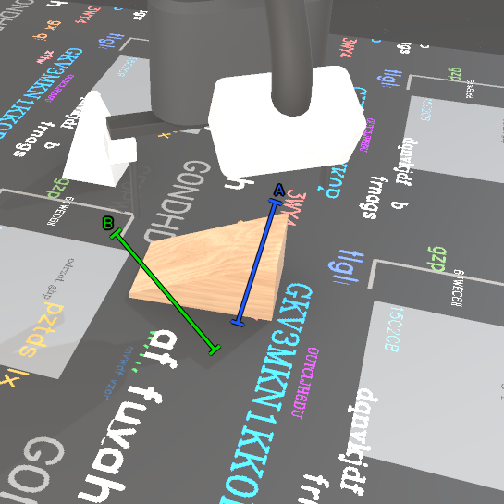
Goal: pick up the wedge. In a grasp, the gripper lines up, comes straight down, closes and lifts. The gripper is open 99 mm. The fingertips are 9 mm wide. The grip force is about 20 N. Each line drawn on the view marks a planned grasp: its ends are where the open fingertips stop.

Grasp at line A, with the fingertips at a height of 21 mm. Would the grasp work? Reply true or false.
true
